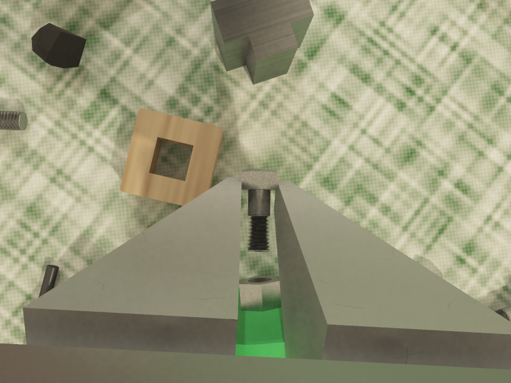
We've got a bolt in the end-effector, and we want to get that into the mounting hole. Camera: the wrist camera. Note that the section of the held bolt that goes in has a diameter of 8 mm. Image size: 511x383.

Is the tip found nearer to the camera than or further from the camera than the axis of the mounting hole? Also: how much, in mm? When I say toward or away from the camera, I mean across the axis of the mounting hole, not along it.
0.6 mm further

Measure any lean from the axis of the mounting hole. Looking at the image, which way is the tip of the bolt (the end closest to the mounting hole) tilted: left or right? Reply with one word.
left

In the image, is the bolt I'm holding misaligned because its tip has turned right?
No

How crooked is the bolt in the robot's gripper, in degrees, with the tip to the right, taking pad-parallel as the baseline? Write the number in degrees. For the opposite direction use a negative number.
3

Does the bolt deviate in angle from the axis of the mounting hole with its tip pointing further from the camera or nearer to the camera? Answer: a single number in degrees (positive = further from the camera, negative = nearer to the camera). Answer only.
-2

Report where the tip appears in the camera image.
(258, 250)

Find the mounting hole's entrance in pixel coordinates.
(259, 280)

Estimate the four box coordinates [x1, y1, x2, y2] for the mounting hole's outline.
[247, 277, 271, 282]

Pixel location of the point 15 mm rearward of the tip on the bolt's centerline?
(259, 207)

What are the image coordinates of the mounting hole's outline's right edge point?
(271, 279)

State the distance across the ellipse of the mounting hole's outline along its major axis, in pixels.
24

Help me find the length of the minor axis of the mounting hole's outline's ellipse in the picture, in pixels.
4

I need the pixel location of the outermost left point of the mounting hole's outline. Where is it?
(247, 281)

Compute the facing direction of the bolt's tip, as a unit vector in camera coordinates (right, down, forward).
[-0.01, 1.00, -0.05]

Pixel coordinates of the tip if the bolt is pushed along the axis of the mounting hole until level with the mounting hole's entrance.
(260, 279)
